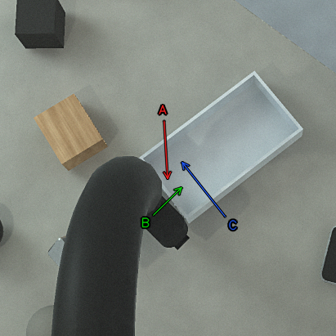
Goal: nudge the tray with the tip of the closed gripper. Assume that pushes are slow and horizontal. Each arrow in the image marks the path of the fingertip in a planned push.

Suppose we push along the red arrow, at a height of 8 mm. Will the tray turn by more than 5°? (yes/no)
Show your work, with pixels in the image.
The push goes from [164, 121] to [167, 178].
In the image, it goes mostly down.
The center of mass is at [222, 148].
The push's line passes left of the center of mass.
Pushing down, left of the center of mass, turns it counterclockwise.
Answer: yes
